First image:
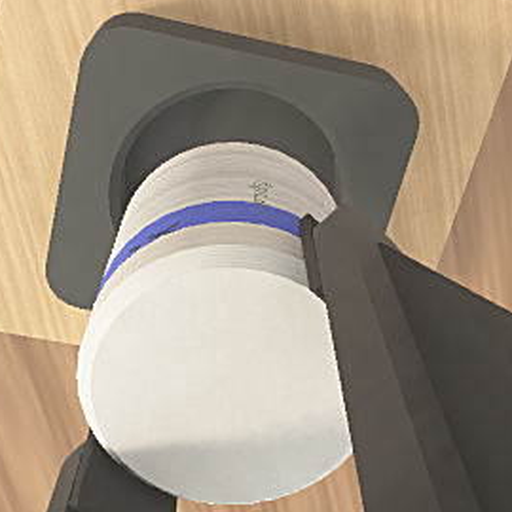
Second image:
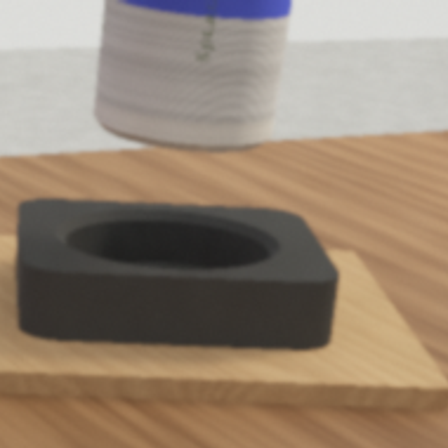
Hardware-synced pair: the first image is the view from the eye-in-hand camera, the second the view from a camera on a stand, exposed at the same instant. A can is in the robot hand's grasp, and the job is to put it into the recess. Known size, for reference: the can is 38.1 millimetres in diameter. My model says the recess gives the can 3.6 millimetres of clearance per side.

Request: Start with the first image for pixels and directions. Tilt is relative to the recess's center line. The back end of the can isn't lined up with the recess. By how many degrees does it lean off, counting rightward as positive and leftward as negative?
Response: -2°
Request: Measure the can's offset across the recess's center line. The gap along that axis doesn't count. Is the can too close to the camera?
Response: Yes.
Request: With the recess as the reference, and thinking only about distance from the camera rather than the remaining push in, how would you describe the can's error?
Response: Closer to the camera than the target
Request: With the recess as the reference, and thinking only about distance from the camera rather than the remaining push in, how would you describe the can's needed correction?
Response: Further from the camera
